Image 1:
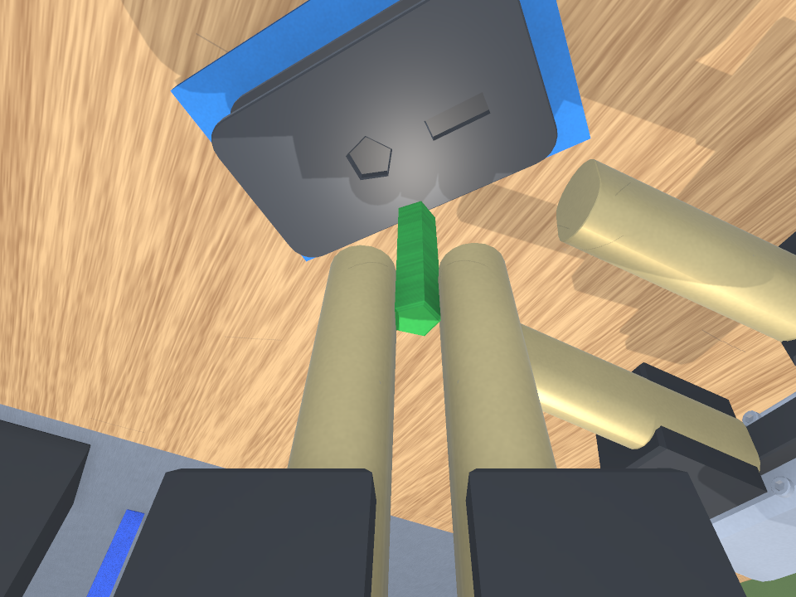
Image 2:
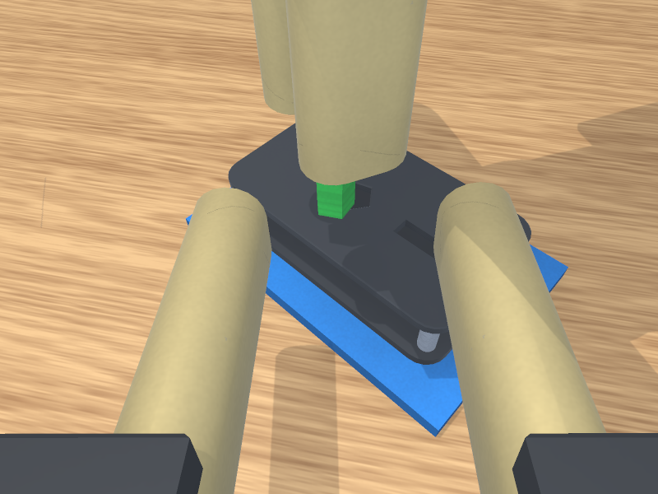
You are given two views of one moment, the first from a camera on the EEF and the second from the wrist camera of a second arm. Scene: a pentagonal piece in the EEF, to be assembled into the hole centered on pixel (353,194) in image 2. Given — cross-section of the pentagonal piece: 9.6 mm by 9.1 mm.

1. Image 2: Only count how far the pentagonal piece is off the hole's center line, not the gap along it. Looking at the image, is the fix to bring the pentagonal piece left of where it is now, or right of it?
The fix is to bring it right.

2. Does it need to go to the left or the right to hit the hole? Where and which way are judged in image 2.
right

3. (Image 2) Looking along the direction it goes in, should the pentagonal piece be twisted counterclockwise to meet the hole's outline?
Yes.

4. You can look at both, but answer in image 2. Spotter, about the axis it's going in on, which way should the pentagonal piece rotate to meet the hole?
Counterclockwise

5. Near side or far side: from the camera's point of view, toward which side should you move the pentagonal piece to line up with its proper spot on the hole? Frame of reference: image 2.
Far side
